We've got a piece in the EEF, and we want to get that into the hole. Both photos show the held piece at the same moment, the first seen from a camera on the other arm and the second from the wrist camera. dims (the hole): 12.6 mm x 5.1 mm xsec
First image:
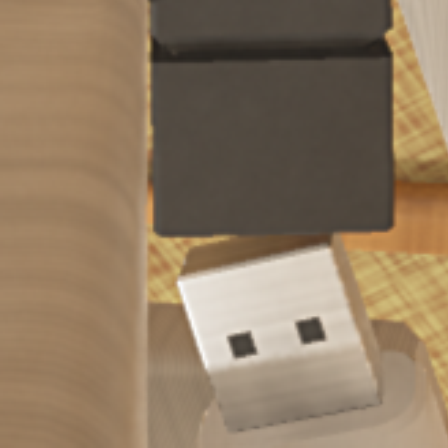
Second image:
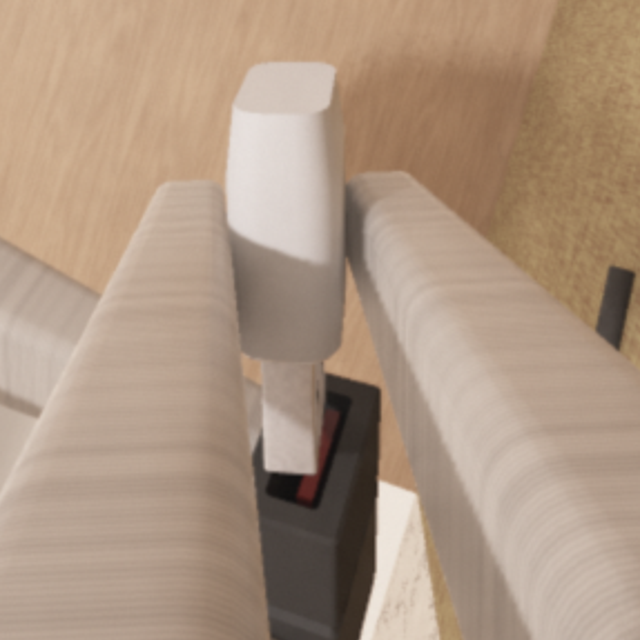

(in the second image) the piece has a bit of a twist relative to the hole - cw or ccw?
ccw
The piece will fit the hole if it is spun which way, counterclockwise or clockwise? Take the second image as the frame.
clockwise
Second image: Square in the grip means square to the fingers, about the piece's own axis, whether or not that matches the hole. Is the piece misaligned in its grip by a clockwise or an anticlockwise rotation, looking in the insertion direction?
Clockwise
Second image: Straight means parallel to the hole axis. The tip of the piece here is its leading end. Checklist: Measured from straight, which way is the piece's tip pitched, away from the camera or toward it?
The tip is pitched 18° toward the camera.
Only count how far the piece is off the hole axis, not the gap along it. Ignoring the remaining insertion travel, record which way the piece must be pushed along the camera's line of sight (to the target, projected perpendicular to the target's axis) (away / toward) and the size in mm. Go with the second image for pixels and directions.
Away, 1 mm
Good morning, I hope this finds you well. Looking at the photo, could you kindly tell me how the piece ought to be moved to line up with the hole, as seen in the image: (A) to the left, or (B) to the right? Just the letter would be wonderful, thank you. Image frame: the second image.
B
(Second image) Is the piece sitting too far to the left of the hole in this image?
Yes
